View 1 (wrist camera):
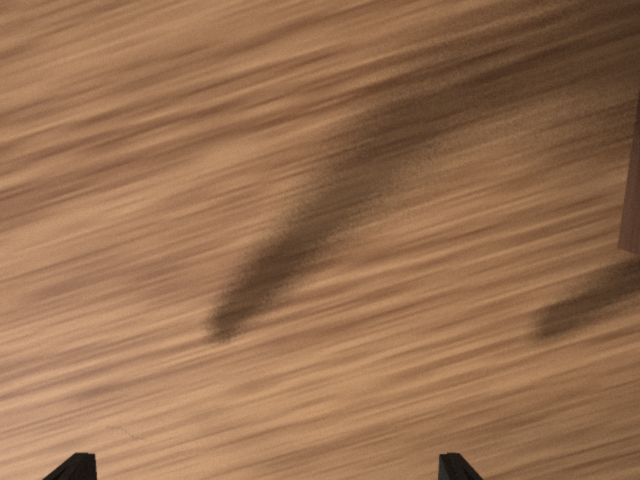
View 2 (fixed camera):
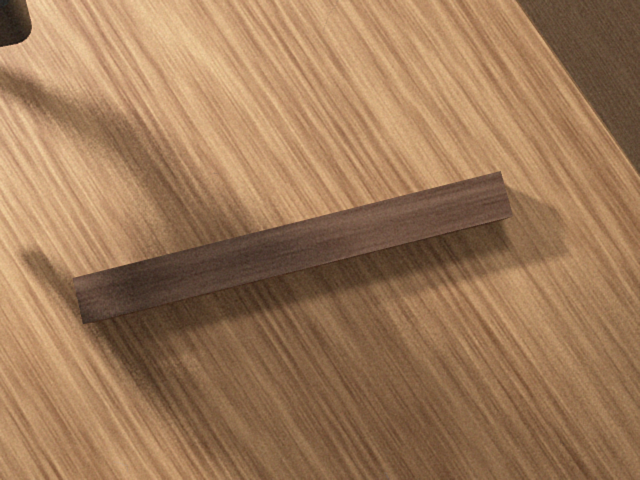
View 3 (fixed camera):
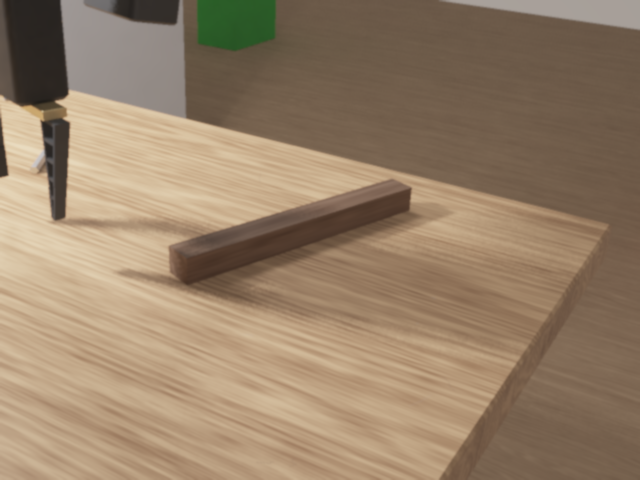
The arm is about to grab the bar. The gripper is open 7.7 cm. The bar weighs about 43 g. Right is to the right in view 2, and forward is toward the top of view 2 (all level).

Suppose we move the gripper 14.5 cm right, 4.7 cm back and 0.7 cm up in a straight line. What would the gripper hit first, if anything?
Nothing
